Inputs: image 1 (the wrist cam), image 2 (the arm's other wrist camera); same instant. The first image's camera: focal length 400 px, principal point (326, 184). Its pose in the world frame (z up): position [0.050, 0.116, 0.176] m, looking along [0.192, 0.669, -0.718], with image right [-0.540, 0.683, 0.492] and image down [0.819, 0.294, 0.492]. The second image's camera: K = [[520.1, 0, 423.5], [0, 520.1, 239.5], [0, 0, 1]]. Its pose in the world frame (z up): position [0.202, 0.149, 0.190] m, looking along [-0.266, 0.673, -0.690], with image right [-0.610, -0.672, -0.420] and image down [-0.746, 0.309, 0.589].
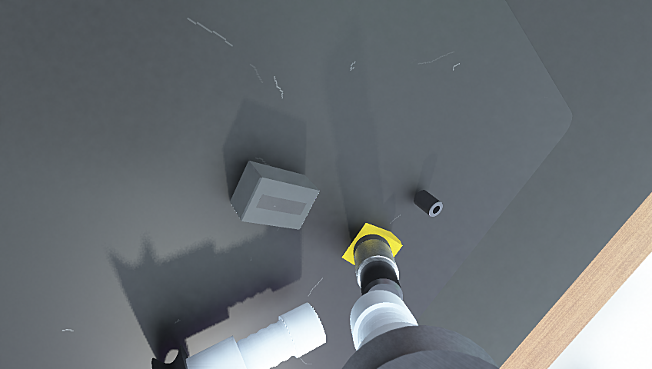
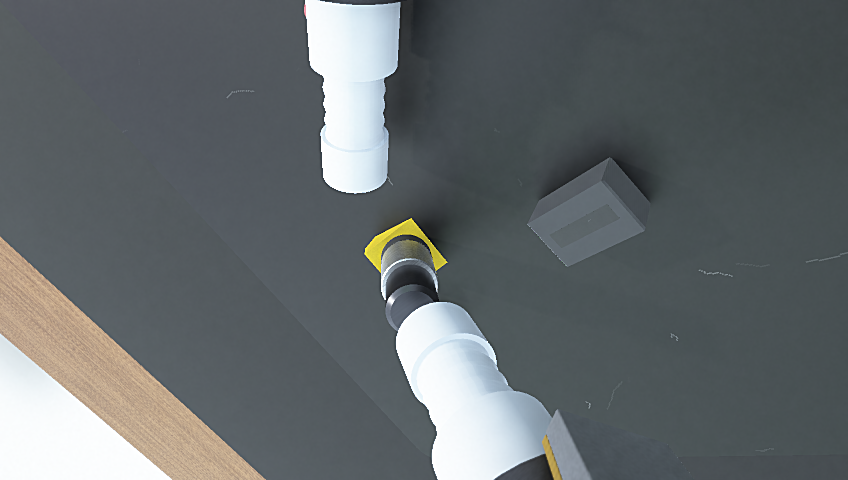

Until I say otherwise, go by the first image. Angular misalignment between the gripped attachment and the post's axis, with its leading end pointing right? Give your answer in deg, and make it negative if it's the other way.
-4
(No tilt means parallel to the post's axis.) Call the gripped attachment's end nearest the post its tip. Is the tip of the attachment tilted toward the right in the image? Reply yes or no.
no
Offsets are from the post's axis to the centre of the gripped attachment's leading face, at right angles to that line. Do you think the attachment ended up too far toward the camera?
Yes
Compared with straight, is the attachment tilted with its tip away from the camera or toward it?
It's tilted with its tip away from the camera.
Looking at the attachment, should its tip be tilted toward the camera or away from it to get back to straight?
toward
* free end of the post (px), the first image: (383, 299)
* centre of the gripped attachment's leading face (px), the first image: (379, 319)
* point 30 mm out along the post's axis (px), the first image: (390, 330)
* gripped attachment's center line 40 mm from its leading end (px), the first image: (394, 355)
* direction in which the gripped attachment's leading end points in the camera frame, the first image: [0.00, 0.00, 1.00]
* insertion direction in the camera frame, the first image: [0.02, -0.21, 0.98]
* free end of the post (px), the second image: (413, 312)
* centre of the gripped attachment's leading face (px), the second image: (435, 337)
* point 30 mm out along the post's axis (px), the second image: (418, 347)
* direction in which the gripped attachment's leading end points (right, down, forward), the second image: [-0.27, -0.36, 0.89]
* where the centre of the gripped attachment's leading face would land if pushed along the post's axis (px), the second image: (428, 304)
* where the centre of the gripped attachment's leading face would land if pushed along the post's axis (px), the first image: (374, 291)
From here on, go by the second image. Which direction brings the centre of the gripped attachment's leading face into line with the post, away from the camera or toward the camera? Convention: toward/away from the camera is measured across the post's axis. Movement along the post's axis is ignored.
away
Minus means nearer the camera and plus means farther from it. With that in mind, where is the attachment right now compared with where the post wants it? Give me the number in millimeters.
-2.2 mm
